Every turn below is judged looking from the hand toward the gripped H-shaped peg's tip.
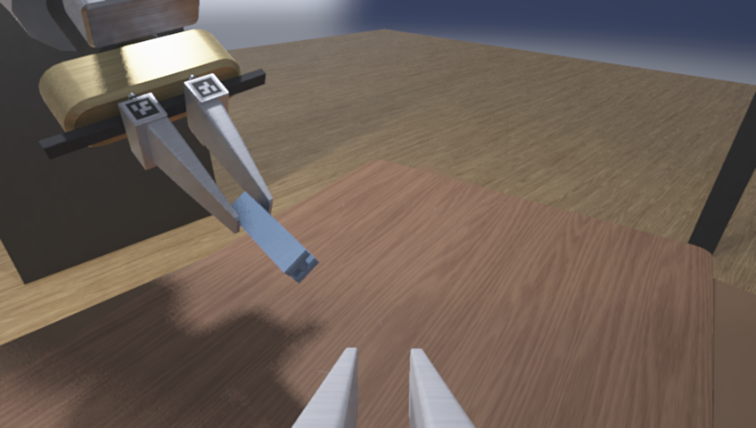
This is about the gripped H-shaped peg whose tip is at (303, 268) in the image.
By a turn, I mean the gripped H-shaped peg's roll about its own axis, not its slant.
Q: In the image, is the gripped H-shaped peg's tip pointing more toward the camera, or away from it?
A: toward

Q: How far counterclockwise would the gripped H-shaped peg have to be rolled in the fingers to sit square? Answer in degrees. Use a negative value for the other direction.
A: 27.1

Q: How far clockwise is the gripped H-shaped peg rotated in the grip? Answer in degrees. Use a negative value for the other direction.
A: 27.1
